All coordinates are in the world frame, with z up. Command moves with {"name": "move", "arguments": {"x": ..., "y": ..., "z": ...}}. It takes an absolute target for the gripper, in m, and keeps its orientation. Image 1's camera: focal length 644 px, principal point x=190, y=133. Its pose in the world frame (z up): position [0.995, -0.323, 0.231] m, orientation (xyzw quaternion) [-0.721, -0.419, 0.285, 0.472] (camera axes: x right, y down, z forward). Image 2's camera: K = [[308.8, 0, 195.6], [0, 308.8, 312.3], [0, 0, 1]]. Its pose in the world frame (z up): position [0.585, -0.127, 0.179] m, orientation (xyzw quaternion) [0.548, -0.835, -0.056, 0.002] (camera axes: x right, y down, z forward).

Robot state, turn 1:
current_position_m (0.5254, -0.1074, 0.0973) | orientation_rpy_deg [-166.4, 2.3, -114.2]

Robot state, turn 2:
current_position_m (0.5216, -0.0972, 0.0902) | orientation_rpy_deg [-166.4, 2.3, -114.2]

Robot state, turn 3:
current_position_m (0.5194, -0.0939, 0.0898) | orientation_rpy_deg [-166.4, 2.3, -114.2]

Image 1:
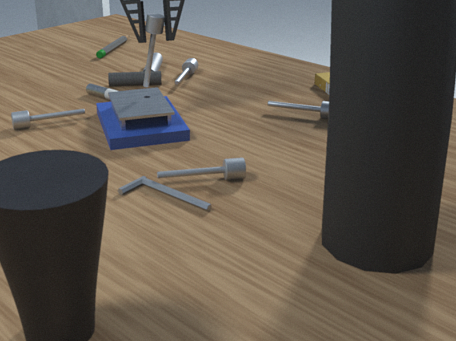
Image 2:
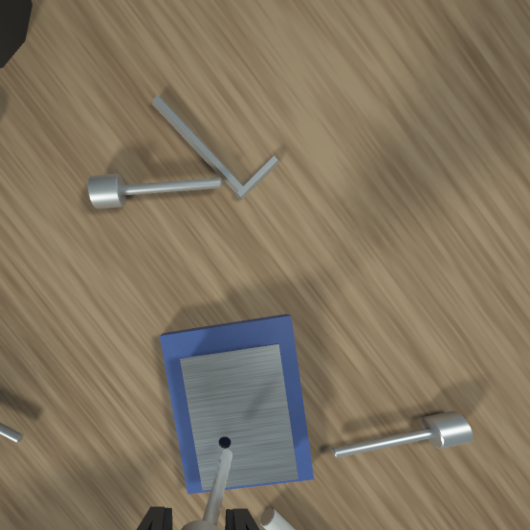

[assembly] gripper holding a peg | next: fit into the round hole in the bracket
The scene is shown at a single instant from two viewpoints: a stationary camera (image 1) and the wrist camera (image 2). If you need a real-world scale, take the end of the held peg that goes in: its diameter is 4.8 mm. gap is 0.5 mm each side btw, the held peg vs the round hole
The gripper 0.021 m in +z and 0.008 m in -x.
{"name": "move", "arguments": {"x": 0.5114, "y": -0.0939, "z": 0.1108}}
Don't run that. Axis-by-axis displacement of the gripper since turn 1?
(-0.0060, 0.0135, -0.0075)
